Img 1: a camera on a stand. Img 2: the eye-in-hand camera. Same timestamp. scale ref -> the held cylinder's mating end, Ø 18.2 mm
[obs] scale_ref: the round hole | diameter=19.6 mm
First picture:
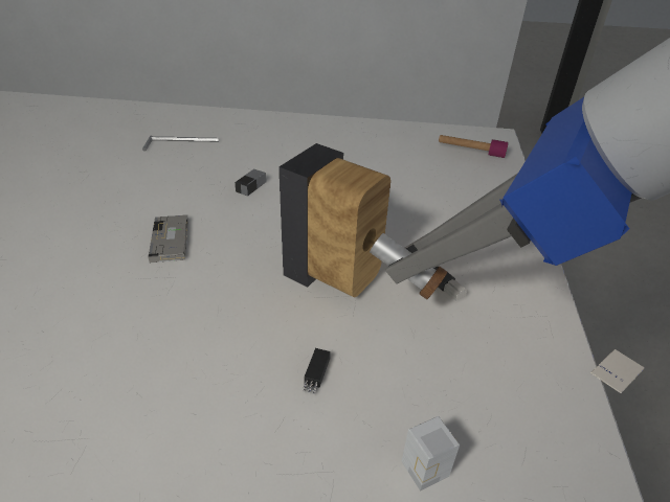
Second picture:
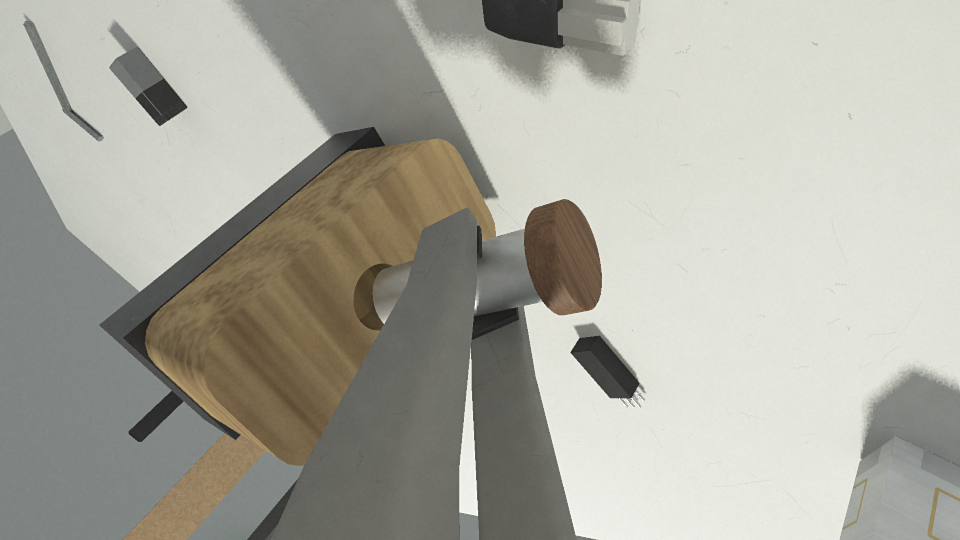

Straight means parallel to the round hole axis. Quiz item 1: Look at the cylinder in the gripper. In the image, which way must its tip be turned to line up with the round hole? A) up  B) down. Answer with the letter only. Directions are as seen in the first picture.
B
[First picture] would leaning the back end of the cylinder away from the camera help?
no
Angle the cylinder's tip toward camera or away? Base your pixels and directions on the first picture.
away
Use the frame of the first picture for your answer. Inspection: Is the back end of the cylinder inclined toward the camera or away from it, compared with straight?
The back end is inclined 16° away from the camera.
